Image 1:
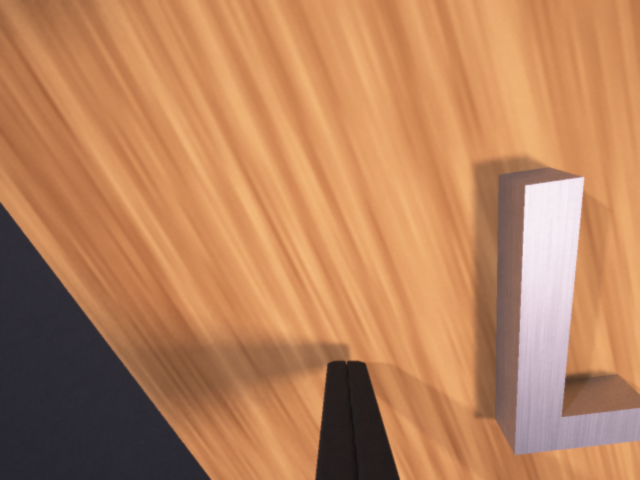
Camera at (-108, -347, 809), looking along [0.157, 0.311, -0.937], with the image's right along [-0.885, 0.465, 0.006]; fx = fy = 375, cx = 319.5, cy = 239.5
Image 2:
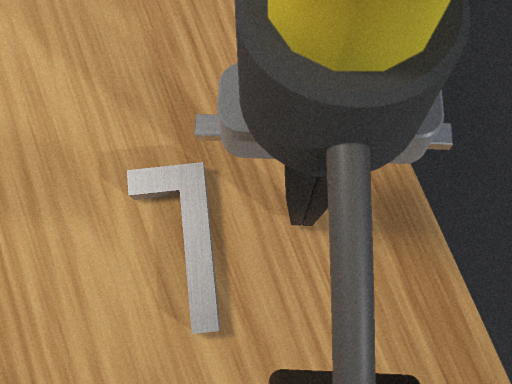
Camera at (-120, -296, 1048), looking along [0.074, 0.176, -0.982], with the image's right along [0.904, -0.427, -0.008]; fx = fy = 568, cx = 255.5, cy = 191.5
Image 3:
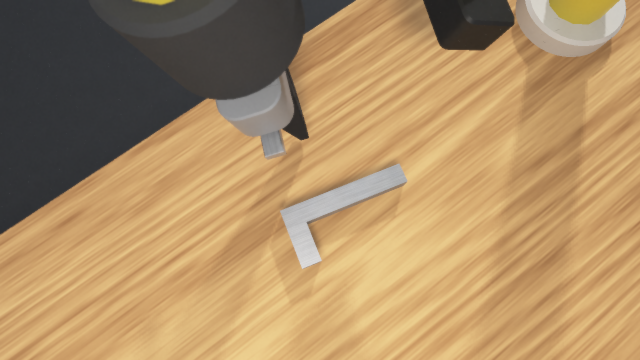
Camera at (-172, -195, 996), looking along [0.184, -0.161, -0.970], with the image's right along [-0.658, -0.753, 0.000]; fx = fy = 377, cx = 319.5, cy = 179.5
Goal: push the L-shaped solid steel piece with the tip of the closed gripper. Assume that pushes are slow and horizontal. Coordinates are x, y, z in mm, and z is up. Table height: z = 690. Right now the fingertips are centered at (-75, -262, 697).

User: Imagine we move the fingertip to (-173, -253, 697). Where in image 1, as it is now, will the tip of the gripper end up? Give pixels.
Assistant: (622, 270)

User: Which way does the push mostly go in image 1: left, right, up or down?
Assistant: right

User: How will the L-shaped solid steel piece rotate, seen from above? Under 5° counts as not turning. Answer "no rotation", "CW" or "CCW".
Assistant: CW

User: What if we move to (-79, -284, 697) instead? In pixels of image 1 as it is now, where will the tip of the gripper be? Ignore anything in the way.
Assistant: (327, 313)
